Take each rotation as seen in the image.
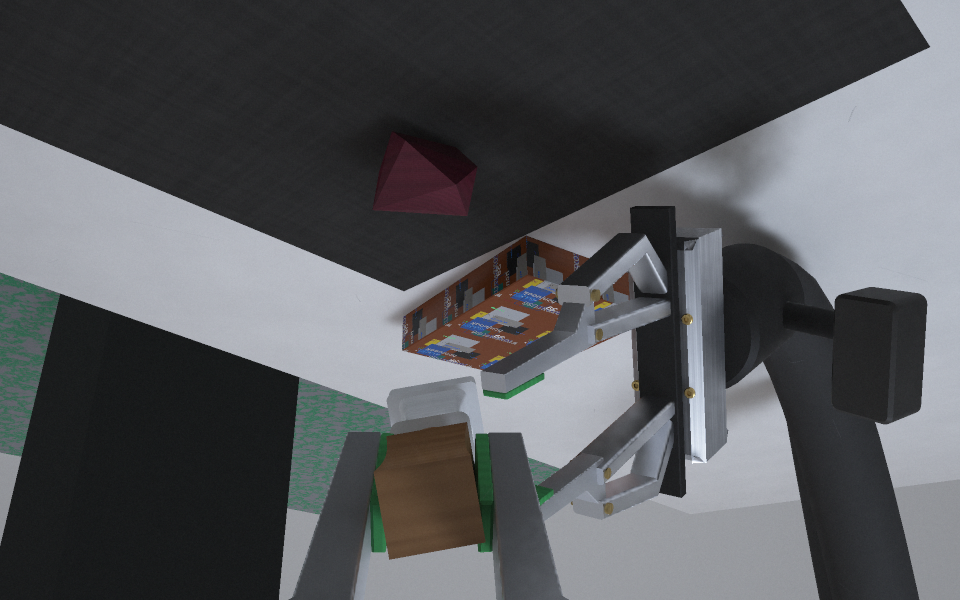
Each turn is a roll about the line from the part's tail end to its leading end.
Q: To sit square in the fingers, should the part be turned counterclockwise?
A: no
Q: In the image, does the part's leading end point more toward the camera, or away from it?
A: away
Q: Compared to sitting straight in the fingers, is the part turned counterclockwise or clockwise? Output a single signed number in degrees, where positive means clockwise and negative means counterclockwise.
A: -10
